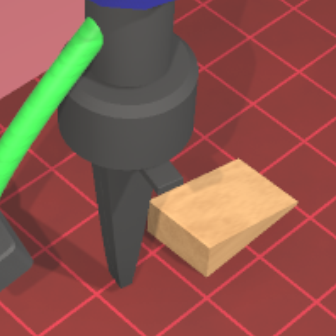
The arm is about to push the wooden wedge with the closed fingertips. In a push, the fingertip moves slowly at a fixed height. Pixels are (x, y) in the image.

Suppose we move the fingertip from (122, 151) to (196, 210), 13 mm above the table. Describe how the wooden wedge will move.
It slides, and turns counterclockwise by about 5° (seen from above).
